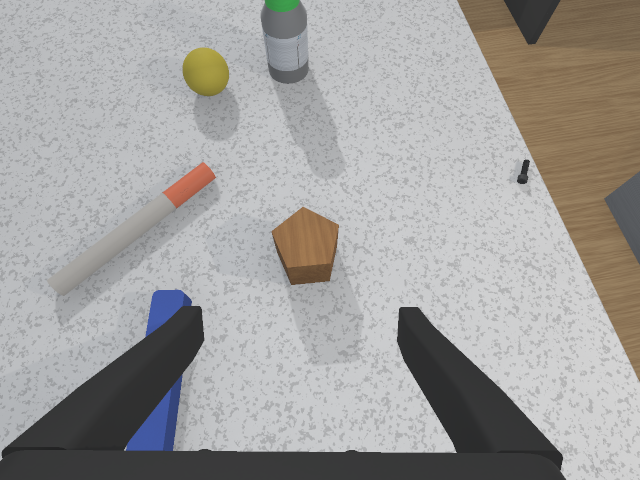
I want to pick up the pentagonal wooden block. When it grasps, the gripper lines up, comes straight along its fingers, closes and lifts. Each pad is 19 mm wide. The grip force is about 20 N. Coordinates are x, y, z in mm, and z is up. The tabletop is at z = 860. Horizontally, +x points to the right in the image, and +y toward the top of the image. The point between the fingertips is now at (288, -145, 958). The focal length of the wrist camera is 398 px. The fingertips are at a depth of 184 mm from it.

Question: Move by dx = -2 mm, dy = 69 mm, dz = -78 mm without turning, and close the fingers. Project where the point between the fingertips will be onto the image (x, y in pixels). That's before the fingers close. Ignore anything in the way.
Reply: (305, 251)

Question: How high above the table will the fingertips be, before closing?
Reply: 20 mm

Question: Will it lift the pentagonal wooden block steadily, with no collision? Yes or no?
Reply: Yes
